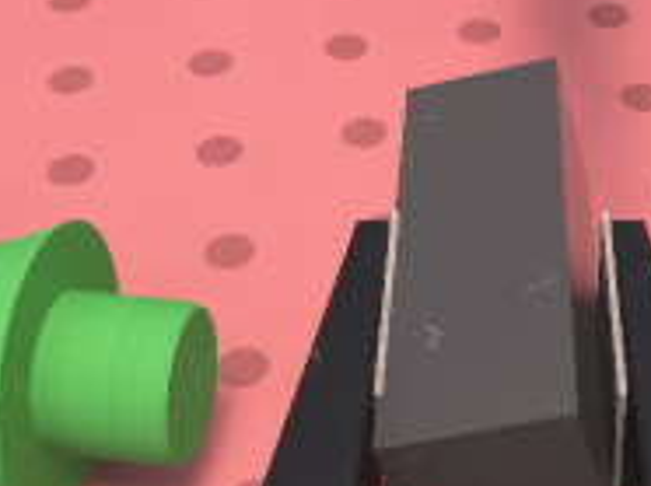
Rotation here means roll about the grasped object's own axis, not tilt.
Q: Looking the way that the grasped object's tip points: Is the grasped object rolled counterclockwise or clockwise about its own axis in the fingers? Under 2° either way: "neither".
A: Counterclockwise

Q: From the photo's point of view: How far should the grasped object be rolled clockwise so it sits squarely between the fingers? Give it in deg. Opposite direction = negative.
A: 14
